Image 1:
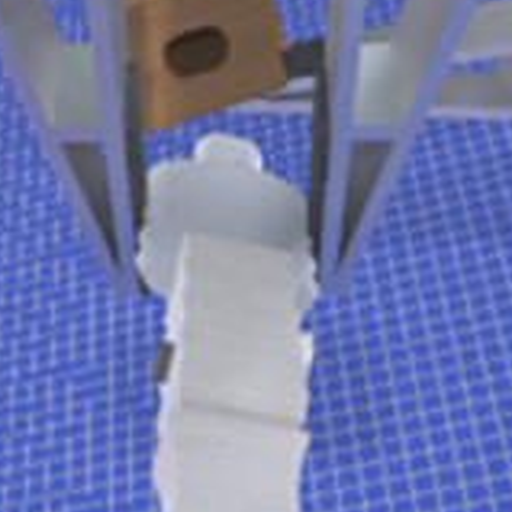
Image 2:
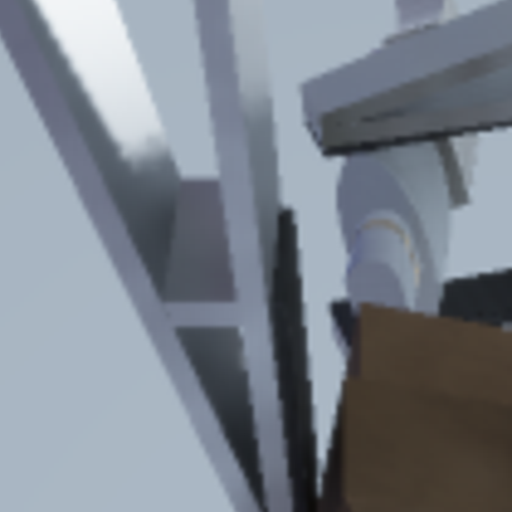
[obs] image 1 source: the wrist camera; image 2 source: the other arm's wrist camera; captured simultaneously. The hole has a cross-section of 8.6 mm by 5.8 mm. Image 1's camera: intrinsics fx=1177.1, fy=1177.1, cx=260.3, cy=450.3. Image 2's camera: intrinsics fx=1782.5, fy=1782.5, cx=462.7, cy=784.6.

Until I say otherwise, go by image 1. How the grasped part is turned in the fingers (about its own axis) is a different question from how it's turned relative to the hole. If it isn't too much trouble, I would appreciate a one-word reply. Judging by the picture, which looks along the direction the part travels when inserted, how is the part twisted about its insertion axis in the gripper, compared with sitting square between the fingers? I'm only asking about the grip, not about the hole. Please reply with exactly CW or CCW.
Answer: CW

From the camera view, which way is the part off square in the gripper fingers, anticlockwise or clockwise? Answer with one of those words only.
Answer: clockwise

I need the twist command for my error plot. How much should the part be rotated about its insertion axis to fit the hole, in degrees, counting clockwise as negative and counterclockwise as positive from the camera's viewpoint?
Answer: 31°

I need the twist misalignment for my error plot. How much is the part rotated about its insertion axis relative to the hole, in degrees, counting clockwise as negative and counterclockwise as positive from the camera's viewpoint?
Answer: -31°

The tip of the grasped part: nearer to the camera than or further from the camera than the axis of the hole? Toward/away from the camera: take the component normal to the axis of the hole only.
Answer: Further

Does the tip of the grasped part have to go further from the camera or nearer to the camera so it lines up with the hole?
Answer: Nearer

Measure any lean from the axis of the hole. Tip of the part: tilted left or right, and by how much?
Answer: Right by 5°

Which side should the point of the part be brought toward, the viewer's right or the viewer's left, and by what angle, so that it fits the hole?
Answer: The viewer's left, 5°

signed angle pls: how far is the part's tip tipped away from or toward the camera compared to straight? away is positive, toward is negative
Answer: +6°

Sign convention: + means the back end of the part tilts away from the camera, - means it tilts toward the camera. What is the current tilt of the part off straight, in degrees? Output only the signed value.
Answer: -6
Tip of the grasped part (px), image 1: (227, 155)
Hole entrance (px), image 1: (197, 53)
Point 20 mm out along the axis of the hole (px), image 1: (211, 130)
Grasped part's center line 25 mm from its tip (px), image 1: (228, 257)
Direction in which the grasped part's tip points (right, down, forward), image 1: [-0.03, -0.61, 0.79]
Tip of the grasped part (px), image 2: (377, 300)
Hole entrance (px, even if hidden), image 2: (440, 428)
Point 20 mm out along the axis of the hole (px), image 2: (431, 302)
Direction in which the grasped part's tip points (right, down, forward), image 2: [-0.06, 0.64, -0.77]
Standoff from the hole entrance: 17.6 mm
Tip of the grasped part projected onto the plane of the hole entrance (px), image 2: (380, 411)
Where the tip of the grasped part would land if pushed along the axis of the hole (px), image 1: (213, 87)

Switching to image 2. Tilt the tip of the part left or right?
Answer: Right
